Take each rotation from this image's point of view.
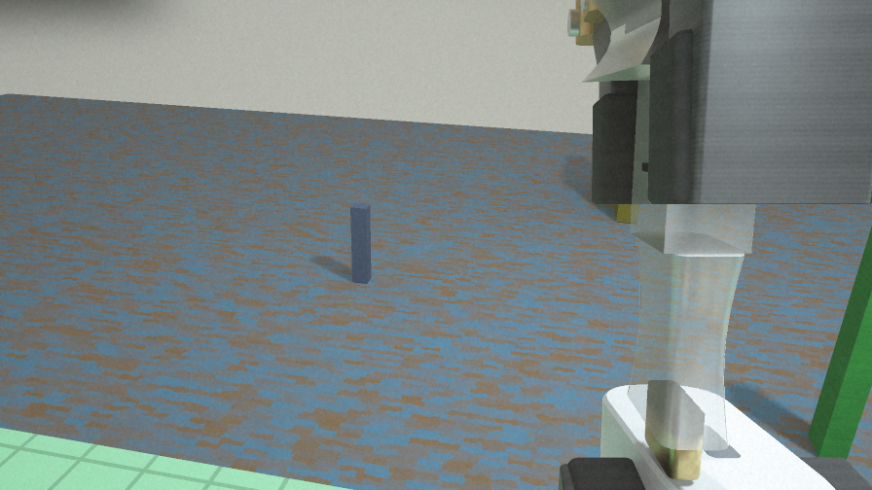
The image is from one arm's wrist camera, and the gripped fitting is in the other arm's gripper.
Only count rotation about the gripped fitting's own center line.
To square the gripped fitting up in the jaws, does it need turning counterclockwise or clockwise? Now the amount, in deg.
Clockwise, 3°
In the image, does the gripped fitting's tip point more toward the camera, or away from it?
Away
